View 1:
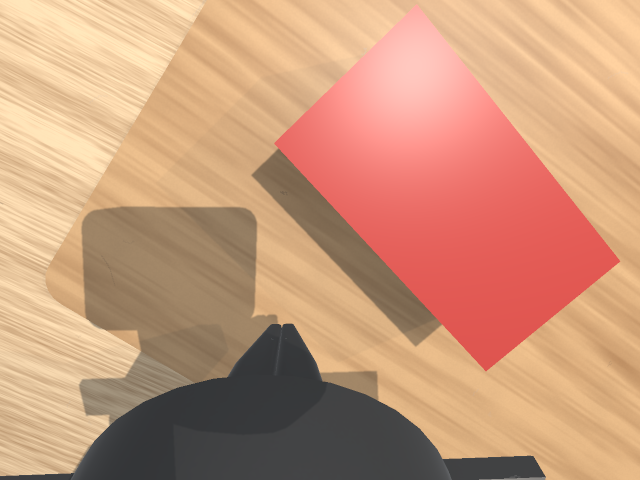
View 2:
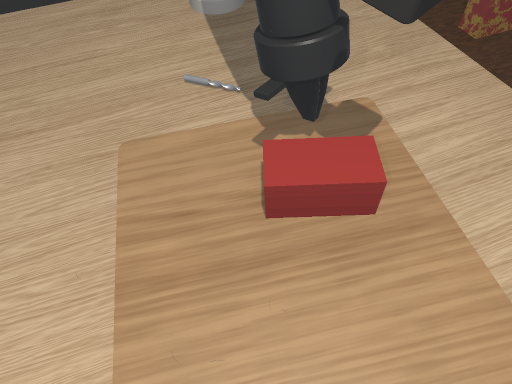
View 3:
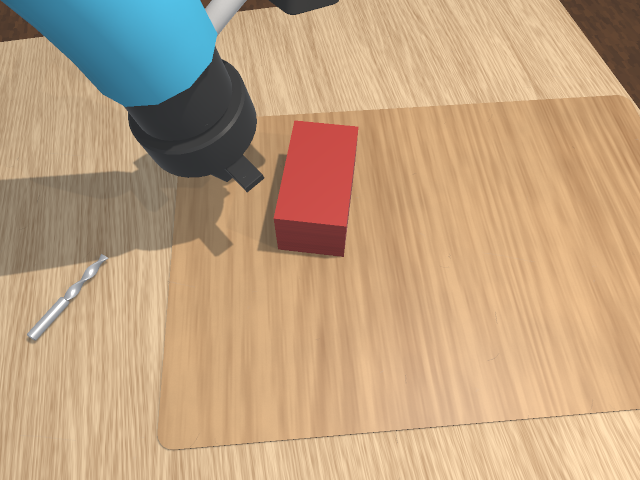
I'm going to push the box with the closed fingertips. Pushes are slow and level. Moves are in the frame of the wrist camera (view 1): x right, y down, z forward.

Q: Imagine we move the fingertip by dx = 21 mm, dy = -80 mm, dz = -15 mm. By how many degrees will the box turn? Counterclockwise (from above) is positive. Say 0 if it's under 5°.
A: -31

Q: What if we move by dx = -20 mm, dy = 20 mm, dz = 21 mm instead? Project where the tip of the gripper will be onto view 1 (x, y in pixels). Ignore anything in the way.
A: [237, 374]

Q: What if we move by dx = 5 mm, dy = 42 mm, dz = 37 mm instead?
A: [301, 412]

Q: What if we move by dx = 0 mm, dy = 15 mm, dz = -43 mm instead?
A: [267, 443]

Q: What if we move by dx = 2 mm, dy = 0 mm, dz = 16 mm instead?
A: [290, 328]

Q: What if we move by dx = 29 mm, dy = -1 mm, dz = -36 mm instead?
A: [380, 367]
